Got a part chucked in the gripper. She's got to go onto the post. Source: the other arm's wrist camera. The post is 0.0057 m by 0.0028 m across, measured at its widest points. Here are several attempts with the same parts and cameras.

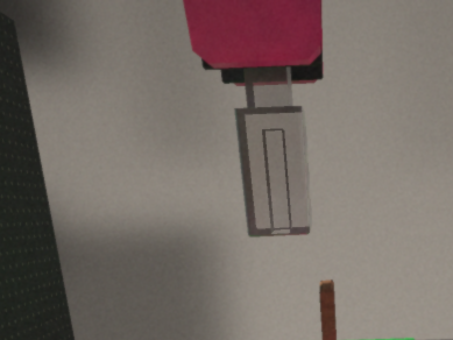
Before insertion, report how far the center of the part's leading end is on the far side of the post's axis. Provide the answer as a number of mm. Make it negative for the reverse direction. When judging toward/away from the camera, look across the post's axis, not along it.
-2.1
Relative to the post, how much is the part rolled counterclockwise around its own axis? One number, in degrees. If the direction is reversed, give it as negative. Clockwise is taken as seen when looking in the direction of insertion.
0

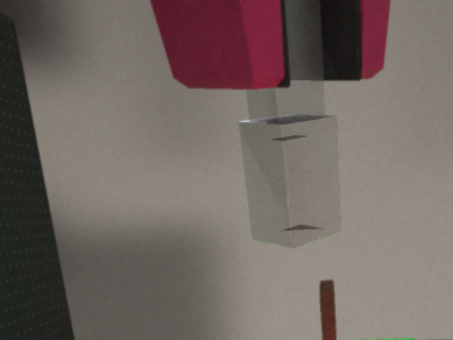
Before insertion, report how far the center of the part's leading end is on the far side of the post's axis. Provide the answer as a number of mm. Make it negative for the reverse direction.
0.0
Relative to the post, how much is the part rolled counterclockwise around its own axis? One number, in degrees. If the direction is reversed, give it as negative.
-41

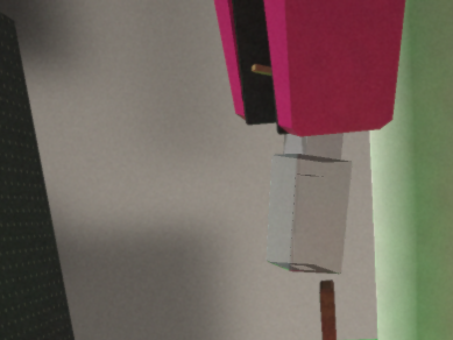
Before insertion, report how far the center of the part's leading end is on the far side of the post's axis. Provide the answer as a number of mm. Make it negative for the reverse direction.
0.6
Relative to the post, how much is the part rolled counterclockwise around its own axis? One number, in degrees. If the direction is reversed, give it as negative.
24
